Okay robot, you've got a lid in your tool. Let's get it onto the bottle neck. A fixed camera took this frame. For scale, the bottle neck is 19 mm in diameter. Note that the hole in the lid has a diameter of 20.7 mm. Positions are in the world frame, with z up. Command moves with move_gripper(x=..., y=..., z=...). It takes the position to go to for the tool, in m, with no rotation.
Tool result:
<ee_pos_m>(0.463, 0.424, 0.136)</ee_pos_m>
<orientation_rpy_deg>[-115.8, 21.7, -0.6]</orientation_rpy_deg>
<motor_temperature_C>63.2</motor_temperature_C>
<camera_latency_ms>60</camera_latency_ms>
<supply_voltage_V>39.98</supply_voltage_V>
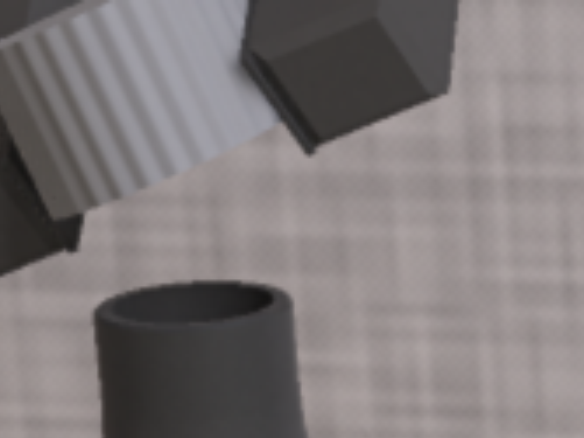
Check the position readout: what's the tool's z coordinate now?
0.136
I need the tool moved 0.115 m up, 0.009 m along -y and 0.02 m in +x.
move_gripper(x=0.483, y=0.415, z=0.251)
